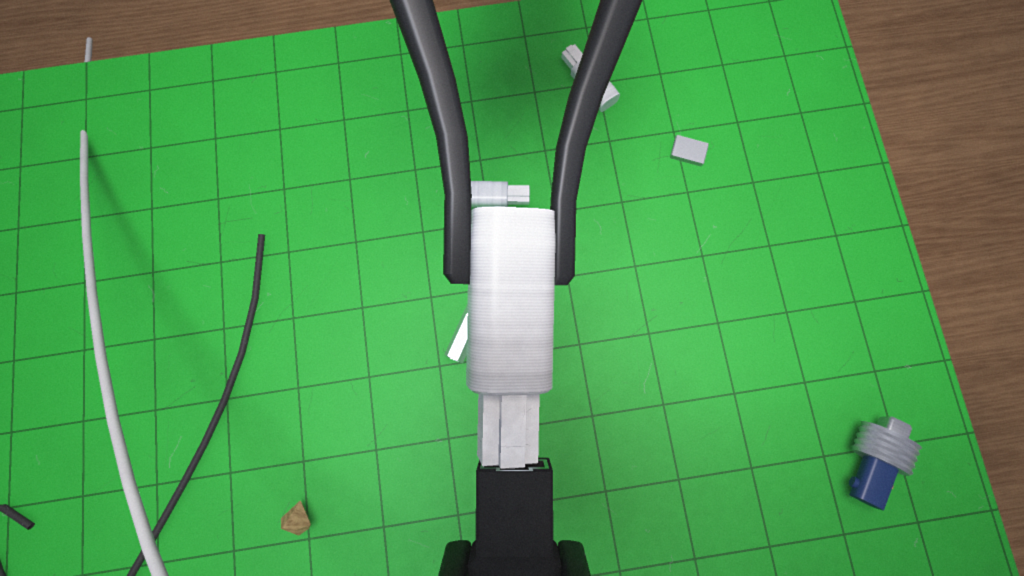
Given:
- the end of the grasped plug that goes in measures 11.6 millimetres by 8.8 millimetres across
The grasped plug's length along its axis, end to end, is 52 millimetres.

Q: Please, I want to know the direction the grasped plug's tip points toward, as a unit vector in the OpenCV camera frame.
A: [-0.02, 1.00, 0.01]

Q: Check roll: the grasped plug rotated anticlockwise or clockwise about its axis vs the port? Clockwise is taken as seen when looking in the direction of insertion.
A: anticlockwise

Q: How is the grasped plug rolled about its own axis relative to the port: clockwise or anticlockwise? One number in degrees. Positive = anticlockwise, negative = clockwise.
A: 12.5

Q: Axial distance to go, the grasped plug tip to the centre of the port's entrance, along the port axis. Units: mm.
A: 0.8 mm

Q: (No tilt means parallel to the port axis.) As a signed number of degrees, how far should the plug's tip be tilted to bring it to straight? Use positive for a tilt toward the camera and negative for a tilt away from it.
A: +6.5°

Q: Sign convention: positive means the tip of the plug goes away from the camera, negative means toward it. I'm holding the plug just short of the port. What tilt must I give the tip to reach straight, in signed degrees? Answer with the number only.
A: -6.5

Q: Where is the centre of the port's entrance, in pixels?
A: (514, 464)

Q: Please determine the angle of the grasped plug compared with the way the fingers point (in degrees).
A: 0.0°

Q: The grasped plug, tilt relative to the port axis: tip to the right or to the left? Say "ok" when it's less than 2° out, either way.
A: ok

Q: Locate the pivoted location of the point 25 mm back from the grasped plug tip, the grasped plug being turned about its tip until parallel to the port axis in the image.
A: (507, 339)

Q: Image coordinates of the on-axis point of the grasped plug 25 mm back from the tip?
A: (509, 340)

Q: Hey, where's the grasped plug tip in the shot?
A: (507, 460)

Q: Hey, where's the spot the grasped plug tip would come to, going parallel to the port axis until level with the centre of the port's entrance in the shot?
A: (507, 463)

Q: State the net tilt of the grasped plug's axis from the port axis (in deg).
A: 6.6°
